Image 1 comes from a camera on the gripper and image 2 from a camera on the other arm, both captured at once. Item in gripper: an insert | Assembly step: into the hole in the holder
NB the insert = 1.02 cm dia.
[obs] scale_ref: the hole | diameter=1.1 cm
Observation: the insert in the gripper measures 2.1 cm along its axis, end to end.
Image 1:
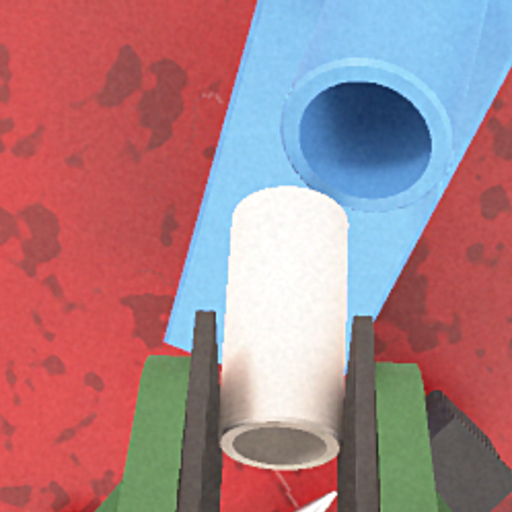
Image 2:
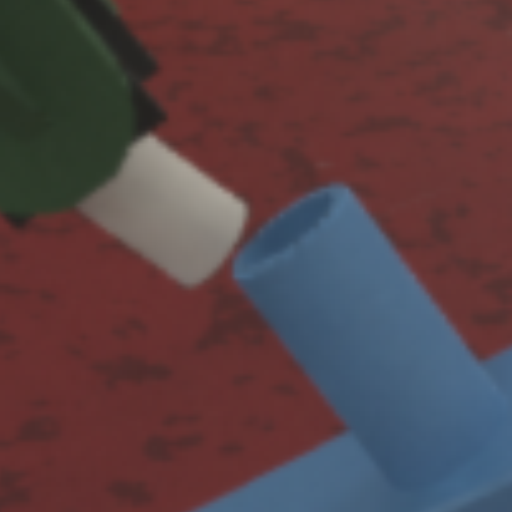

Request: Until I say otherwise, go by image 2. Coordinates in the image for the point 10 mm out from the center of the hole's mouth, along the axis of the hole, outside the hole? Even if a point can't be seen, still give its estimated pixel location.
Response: (228, 149)
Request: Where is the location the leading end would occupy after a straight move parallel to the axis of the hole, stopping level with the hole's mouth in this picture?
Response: (222, 256)
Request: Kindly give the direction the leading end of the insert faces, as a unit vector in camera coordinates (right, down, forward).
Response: [0.75, 0.58, 0.30]
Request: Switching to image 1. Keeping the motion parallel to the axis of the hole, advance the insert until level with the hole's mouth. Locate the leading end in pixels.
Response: (294, 212)
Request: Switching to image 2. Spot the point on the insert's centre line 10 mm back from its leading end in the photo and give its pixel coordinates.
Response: (137, 189)
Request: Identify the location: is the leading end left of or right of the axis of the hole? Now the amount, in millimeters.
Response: Left, 6.9 mm
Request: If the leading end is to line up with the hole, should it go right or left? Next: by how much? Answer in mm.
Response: Right, 6.9 mm
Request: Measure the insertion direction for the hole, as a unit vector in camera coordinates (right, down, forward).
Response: [0.59, 0.79, 0.15]
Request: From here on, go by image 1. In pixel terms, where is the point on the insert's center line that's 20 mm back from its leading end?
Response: (280, 432)
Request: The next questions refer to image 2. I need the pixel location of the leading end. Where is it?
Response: (213, 243)
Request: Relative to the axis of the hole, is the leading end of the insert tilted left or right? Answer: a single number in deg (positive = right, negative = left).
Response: 16
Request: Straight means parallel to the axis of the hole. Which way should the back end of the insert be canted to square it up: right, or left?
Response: It should be canted right.
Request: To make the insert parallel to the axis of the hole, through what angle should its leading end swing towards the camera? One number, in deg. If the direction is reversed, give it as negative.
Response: 8
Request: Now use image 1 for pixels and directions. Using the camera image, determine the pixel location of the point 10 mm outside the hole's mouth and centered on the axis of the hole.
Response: (339, 223)
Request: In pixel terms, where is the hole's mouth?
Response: (364, 143)
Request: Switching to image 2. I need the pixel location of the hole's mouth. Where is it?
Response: (288, 228)
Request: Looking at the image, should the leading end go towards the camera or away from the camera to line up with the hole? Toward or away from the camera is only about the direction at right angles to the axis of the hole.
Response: Towards
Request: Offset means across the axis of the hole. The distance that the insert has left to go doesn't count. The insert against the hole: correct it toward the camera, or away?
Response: toward the camera
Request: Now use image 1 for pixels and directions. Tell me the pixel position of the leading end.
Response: (290, 224)
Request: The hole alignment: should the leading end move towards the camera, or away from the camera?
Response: Towards
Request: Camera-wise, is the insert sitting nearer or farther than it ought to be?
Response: farther
